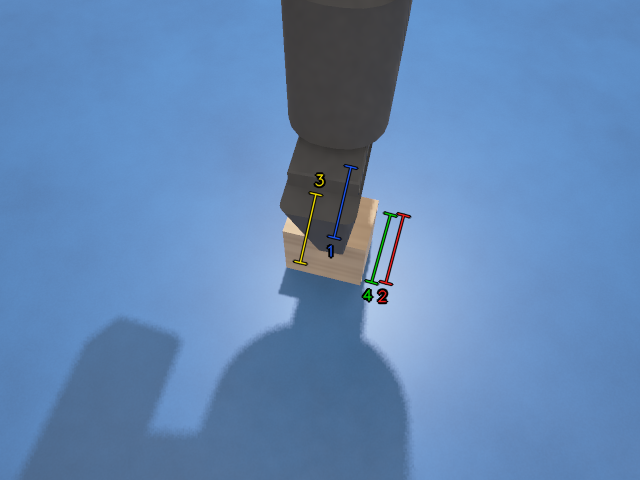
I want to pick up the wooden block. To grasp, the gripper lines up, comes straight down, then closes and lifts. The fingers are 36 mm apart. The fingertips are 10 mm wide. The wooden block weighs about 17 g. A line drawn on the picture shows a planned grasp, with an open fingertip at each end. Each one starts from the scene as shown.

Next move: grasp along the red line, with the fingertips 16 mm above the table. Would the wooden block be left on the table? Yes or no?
Yes

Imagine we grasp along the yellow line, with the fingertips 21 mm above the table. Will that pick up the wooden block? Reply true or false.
true
